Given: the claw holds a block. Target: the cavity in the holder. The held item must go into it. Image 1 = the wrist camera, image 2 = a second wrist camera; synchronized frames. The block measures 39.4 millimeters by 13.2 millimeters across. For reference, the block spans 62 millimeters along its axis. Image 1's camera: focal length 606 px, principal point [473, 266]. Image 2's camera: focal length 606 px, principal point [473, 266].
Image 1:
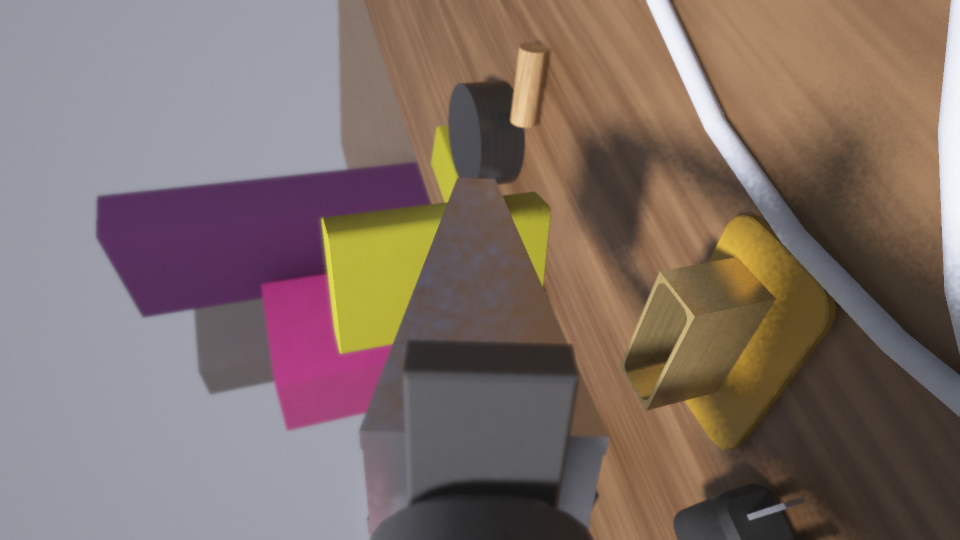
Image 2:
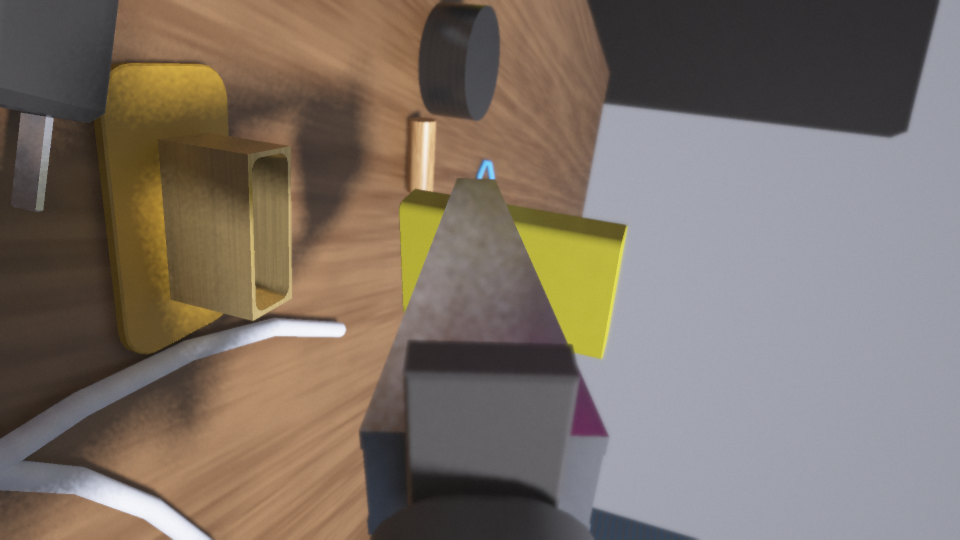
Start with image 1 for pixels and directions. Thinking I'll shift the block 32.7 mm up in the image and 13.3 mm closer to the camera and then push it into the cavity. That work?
Not yet. That move goes the wrong way. Twist the block 12° clockwise, as seen from its rear end. Shift the block 32.7 mm down in the image and 13.3 mm closer to the camera. Then guide it straight in.
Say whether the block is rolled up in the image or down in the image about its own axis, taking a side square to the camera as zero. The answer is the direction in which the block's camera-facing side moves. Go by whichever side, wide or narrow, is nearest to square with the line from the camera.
Down
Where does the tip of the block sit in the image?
[536, 255]
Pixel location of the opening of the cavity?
[652, 344]
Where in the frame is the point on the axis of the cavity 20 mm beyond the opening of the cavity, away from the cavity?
[592, 358]
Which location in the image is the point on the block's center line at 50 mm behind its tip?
[375, 281]
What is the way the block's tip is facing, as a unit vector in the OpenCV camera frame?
[0.95, -0.15, 0.29]
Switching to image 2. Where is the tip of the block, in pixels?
[409, 253]
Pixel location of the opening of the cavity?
[271, 233]
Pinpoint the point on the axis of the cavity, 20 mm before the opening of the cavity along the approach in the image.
[339, 247]
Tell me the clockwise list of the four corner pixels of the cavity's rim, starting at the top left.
[251, 159], [287, 151], [289, 295], [256, 314]
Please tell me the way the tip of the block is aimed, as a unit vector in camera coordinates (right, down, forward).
[-0.95, -0.19, 0.26]
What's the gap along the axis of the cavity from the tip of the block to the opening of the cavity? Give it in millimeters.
24.9 mm
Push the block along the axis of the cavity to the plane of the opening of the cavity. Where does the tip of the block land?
[338, 238]
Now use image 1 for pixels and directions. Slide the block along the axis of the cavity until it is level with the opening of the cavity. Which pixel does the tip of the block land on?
[607, 244]
